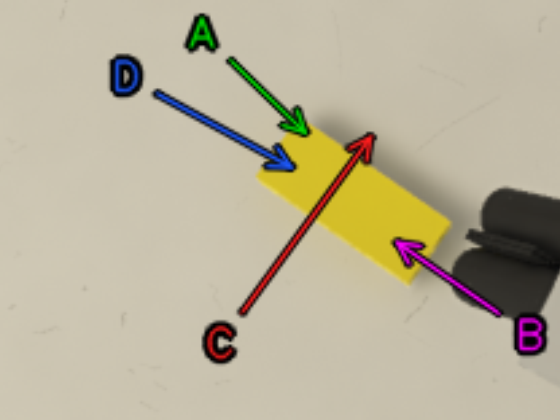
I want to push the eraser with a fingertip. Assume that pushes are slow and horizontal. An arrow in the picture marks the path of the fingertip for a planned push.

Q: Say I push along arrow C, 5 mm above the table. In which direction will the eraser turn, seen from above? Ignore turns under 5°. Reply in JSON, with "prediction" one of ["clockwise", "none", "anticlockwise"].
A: {"prediction": "clockwise"}

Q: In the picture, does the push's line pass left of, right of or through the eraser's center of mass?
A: Left of it

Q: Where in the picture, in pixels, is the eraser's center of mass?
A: (354, 202)

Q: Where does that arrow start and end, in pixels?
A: From (242, 312) to (370, 137)
